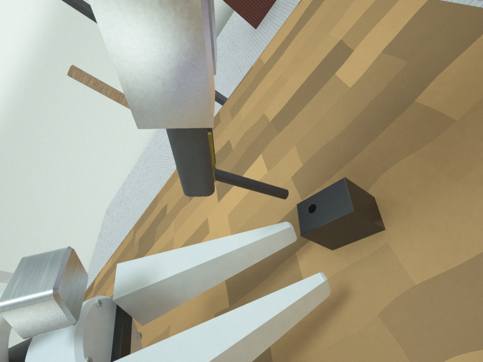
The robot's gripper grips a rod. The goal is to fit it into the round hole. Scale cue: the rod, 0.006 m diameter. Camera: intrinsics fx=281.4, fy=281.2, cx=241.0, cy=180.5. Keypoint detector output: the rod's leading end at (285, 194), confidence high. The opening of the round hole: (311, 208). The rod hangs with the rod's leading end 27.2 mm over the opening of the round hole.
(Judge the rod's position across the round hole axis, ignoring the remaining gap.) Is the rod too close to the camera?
Yes.
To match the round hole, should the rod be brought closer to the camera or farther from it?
Farther
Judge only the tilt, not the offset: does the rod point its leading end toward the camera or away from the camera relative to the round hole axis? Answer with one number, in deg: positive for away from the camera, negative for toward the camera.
-4
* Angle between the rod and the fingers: 61 deg
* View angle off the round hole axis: 46 deg
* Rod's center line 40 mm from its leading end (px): (223, 176)
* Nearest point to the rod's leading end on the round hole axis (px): (281, 192)
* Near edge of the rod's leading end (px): (288, 196)
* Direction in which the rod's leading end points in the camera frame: [0.87, 0.25, 0.41]
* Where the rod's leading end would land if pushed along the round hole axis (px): (316, 210)
